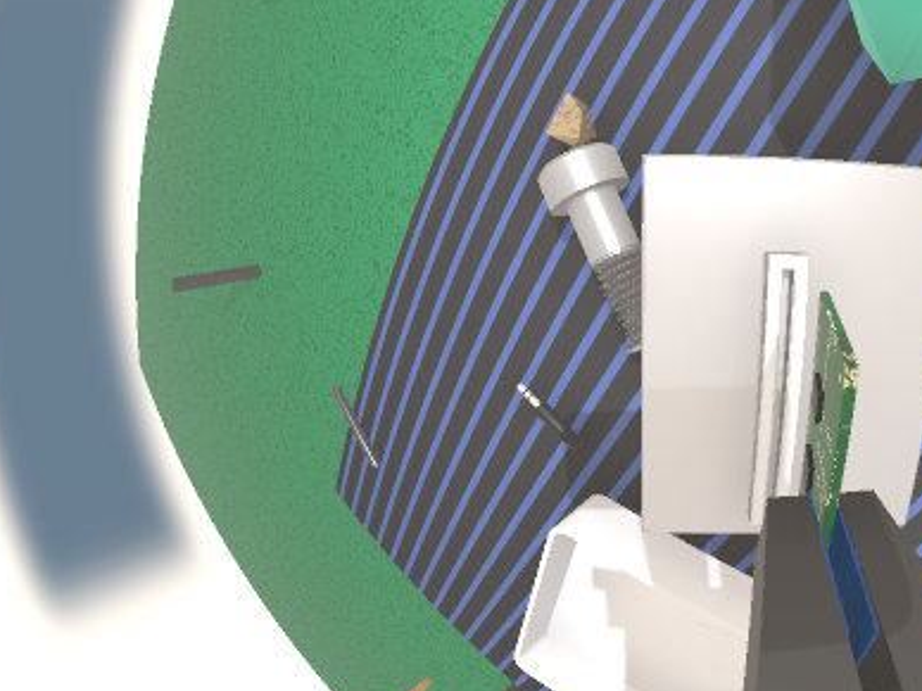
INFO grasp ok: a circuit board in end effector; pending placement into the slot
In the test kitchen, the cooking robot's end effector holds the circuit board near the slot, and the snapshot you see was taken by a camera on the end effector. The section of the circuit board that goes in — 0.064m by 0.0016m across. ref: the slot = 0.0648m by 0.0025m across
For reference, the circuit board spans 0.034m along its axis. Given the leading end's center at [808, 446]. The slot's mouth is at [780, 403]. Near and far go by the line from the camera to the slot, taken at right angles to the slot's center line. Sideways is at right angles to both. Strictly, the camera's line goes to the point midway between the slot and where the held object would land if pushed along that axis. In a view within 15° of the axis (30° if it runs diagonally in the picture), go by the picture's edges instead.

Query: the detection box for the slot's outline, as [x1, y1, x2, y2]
[764, 271, 794, 513]

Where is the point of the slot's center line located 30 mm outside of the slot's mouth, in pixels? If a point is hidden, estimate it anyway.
[805, 459]

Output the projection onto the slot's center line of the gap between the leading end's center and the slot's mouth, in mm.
26 mm

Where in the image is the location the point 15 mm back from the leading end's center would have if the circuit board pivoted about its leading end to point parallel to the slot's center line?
[825, 483]

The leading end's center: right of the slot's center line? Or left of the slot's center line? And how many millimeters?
Right, 2 mm

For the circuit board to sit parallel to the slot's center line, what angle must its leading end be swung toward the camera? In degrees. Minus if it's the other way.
-1.8

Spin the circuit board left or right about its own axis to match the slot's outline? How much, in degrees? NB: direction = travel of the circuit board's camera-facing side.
Right, 0.7°

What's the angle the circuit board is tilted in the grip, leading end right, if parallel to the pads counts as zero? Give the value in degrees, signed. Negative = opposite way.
+10.7

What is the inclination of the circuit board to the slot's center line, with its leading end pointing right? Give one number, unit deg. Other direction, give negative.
+9.5

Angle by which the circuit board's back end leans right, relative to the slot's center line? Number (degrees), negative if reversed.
-9.5

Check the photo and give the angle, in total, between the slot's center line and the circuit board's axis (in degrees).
9.7°
